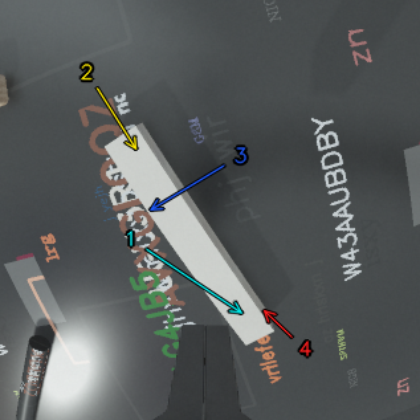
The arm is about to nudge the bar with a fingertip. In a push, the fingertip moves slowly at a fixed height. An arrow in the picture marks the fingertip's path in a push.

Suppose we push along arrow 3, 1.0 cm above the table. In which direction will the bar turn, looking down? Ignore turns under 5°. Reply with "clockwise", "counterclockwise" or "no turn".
counterclockwise
